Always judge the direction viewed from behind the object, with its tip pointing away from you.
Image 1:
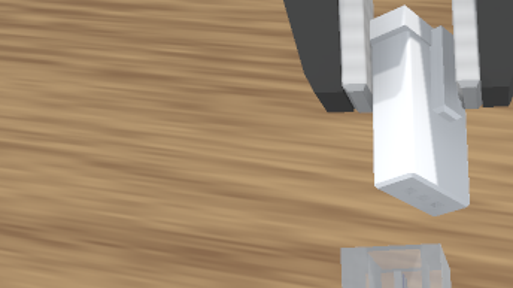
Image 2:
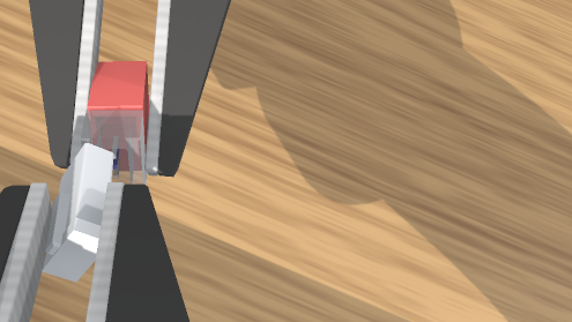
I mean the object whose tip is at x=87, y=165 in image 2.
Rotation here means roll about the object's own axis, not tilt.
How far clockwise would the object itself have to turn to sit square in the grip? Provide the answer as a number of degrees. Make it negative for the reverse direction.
-32
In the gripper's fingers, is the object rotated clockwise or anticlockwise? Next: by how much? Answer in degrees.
32 deg clockwise
